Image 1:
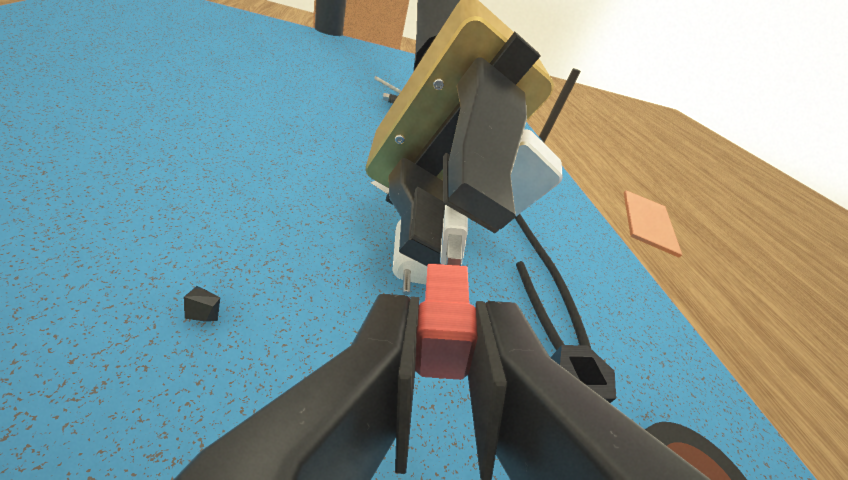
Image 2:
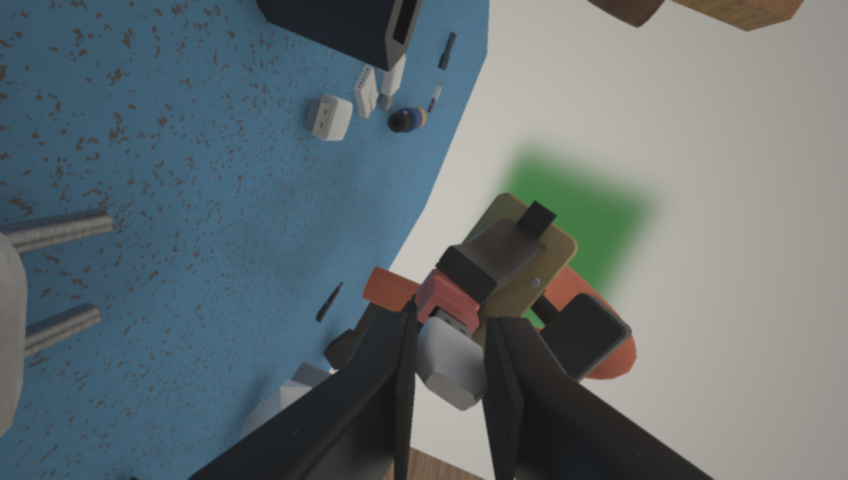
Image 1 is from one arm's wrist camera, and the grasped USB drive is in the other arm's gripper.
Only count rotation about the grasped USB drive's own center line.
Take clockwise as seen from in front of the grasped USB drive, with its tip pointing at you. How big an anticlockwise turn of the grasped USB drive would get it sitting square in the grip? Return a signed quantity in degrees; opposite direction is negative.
-32
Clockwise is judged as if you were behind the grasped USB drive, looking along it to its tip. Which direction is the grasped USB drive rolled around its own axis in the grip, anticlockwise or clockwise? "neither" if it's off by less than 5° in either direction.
Clockwise
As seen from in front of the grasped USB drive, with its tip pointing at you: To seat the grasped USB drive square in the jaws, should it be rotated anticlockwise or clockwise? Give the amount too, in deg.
32° clockwise
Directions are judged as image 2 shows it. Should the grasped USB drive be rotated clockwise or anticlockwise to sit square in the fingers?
Anticlockwise
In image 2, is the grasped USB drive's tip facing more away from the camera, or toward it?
Away
